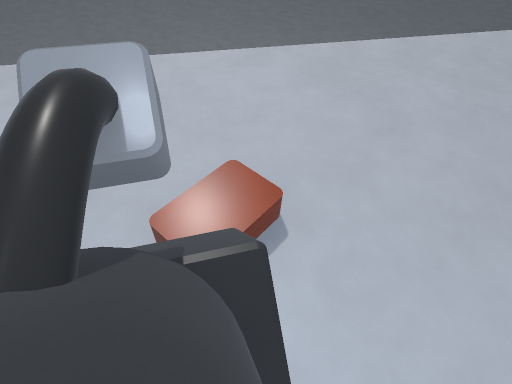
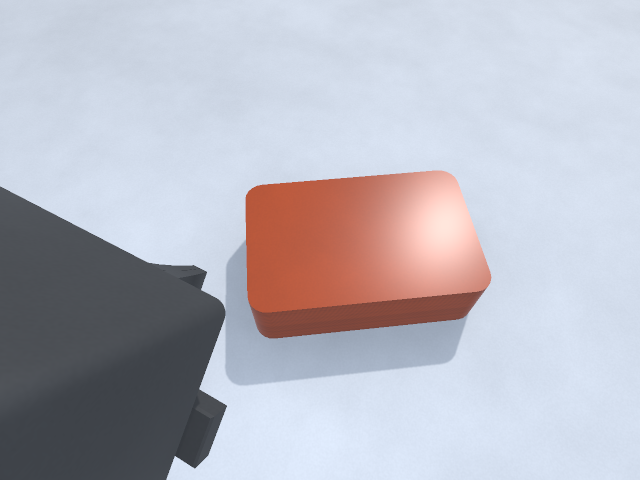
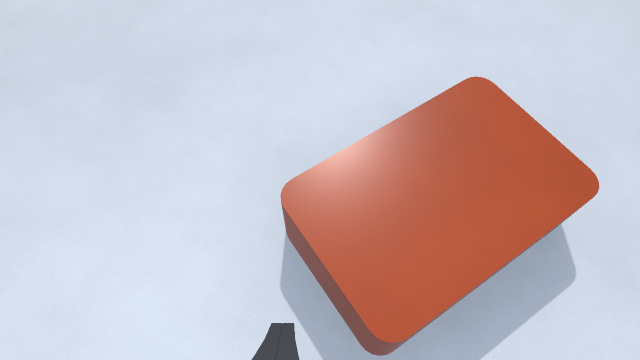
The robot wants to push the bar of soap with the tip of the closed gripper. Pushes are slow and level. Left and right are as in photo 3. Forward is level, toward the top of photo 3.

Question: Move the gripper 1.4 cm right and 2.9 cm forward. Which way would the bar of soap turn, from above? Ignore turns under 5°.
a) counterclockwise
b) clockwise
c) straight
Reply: b

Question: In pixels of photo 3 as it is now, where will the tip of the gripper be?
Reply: [332, 240]

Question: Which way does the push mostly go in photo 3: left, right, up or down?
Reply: up

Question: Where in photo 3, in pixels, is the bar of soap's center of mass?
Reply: [431, 206]

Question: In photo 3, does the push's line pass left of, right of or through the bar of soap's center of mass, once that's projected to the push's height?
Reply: Left of it

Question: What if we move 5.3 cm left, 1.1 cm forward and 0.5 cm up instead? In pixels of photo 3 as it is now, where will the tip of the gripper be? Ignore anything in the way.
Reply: [101, 294]

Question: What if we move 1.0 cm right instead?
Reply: [317, 336]

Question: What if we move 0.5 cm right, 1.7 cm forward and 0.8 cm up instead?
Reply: [301, 271]

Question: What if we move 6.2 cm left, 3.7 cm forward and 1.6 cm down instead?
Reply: [117, 235]

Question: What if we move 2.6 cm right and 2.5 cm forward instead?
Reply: [367, 254]
